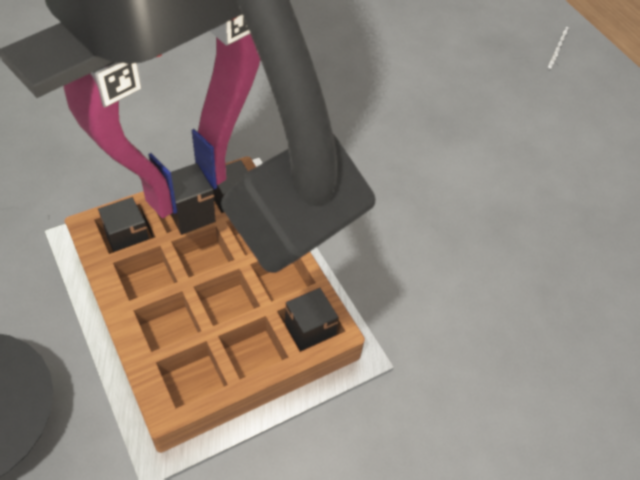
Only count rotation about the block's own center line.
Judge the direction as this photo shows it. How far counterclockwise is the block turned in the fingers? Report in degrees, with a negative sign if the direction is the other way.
-14
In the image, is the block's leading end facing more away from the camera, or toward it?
Away
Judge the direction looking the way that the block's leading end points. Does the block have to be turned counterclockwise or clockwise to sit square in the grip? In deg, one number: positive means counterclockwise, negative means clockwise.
14
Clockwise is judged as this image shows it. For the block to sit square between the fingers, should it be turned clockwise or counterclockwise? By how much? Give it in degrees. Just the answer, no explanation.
14° counterclockwise
